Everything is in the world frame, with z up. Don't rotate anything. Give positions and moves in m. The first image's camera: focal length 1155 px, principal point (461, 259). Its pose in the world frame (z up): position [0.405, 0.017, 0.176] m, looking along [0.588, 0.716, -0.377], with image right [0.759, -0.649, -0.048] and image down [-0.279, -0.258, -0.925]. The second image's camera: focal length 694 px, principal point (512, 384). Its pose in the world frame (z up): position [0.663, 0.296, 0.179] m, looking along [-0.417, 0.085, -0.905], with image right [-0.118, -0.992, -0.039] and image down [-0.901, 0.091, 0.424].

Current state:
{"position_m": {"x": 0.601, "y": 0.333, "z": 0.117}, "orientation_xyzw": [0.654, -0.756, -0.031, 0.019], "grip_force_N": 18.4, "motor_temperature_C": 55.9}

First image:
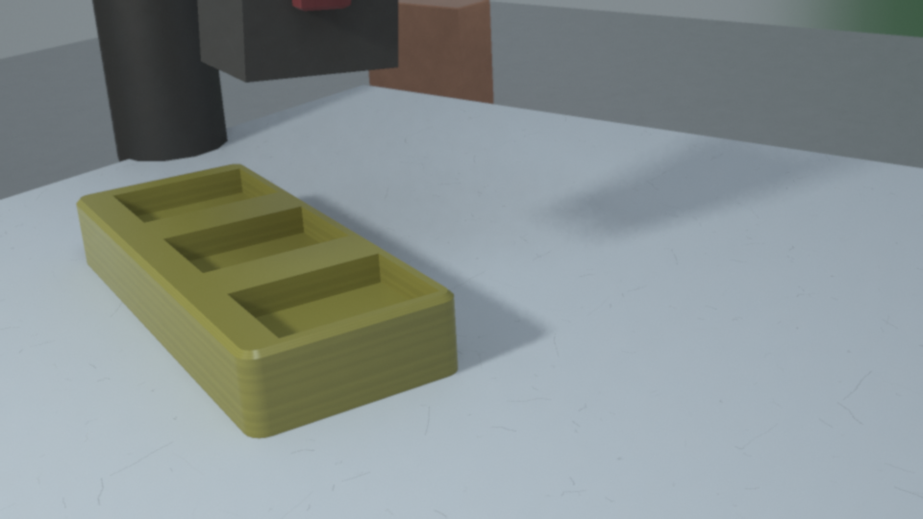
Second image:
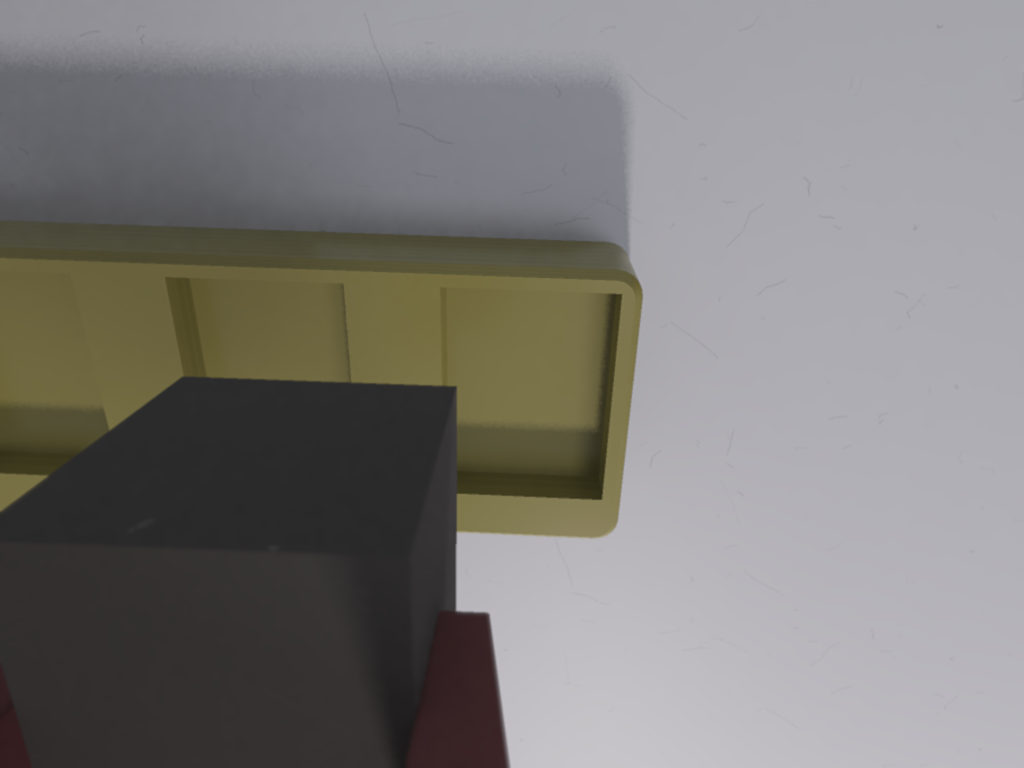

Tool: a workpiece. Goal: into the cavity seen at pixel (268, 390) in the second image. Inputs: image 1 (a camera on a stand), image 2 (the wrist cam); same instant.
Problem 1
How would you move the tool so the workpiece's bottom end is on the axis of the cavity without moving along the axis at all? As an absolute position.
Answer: {"x": 0.597, "y": 0.369, "z": 0.117}
